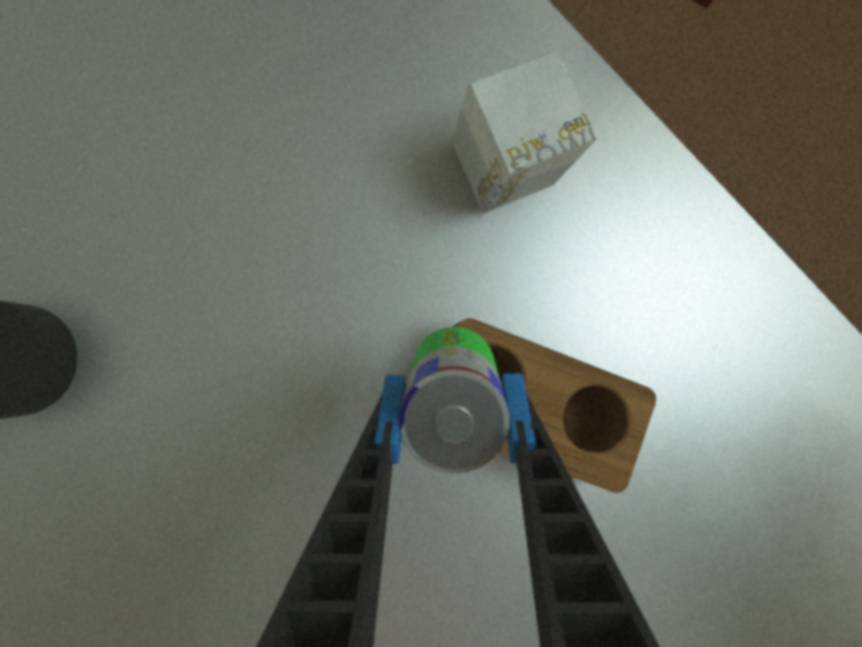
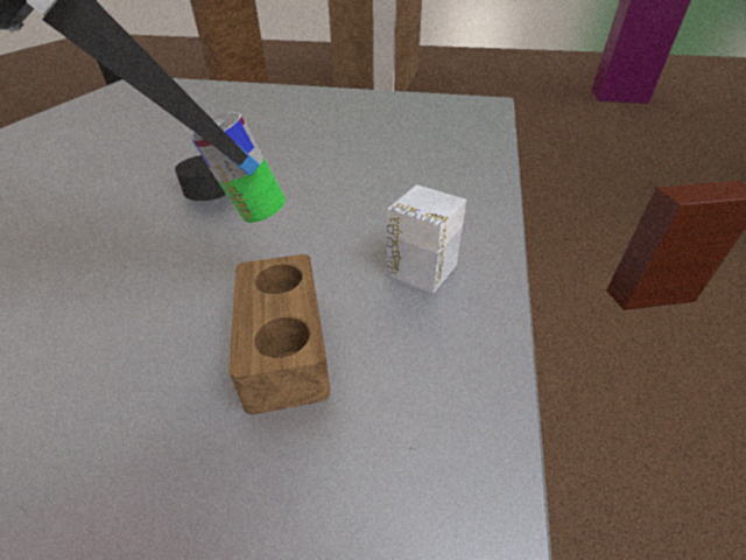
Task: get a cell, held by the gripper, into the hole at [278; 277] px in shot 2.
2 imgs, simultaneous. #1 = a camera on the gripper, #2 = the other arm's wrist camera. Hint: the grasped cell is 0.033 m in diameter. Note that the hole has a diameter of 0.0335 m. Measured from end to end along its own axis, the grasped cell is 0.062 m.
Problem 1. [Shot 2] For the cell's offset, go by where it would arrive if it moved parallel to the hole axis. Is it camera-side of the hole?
No.
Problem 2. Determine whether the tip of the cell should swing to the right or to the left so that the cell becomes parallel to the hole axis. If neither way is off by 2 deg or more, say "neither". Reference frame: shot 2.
left
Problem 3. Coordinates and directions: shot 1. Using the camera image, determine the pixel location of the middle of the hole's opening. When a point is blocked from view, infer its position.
(490, 378)
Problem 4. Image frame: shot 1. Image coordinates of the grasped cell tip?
(453, 366)
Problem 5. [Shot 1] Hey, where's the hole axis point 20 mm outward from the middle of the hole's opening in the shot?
(498, 380)
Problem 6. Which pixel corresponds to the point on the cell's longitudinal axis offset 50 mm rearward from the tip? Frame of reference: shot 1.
(453, 410)
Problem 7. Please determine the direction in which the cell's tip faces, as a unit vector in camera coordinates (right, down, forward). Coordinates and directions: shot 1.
[0.03, -0.21, 0.98]
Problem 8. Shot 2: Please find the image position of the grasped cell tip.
(263, 207)
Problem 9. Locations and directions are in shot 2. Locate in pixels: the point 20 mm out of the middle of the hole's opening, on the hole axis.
(273, 255)
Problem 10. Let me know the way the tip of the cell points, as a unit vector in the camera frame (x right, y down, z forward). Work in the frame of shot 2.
[0.30, 0.69, 0.66]
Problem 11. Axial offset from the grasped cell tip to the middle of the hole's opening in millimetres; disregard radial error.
44 mm
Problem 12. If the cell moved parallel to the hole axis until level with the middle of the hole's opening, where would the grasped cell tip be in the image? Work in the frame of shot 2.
(274, 257)
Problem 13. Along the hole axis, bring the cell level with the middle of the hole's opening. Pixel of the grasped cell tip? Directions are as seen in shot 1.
(443, 365)
